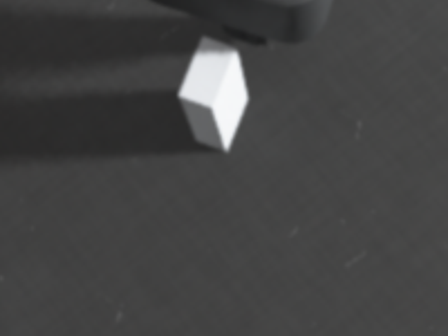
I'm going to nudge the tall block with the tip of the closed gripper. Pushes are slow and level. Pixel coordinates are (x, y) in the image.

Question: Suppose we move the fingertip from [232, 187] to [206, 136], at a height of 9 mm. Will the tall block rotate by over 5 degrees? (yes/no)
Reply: yes
